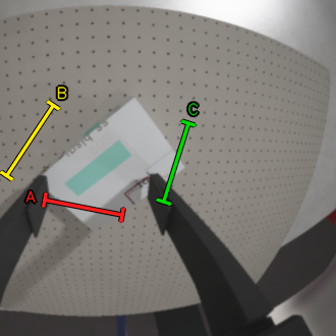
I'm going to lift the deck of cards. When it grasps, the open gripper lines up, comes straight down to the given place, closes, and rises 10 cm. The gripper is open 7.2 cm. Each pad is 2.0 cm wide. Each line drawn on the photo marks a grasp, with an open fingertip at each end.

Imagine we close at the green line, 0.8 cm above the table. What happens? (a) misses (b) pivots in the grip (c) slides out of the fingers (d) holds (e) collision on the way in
c
